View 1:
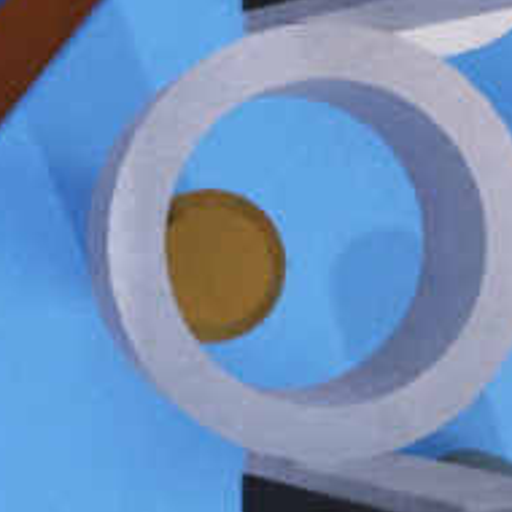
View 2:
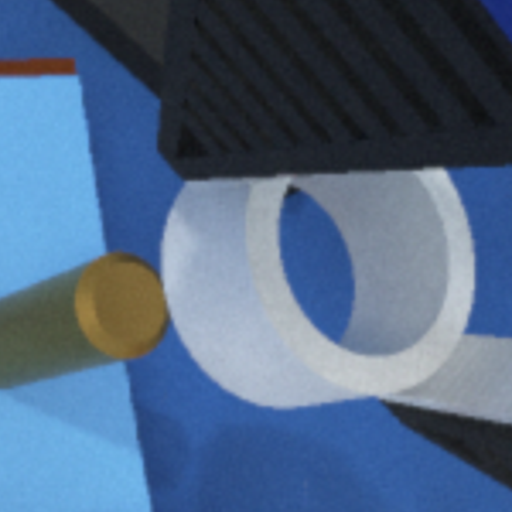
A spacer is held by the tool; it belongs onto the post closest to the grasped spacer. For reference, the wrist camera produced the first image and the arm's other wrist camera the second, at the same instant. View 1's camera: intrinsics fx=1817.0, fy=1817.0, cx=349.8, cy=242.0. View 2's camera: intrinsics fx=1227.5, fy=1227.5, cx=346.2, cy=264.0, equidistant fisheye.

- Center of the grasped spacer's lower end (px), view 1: (282, 242)
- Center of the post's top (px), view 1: (213, 266)
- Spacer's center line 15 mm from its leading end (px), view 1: (319, 242)
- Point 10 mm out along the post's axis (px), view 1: (228, 267)
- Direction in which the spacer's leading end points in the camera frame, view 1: [-0.23, 0.00, 0.97]
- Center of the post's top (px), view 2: (130, 303)
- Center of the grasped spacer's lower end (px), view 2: (276, 275)
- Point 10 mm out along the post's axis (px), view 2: (162, 292)
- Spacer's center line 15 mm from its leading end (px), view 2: (349, 253)
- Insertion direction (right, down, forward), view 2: [-0.61, 0.18, 0.77]
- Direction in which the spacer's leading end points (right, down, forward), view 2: [-0.61, 0.18, 0.77]
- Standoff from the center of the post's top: 36.1 mm
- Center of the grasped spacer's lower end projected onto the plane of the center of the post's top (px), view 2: (140, 316)
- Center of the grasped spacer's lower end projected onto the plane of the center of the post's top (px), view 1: (217, 242)
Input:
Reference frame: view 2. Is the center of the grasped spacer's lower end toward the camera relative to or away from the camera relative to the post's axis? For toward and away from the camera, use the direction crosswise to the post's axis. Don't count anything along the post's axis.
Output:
Away
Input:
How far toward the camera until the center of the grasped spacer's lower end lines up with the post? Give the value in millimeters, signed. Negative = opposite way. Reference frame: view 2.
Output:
+0.9
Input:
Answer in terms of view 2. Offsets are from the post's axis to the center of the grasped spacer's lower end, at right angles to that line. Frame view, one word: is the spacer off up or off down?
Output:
down
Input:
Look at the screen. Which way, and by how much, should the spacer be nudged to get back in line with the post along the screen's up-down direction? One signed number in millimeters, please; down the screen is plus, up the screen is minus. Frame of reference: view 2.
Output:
-2.4 mm
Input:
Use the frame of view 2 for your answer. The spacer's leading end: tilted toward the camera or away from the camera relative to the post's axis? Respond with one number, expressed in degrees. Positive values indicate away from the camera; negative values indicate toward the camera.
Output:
0
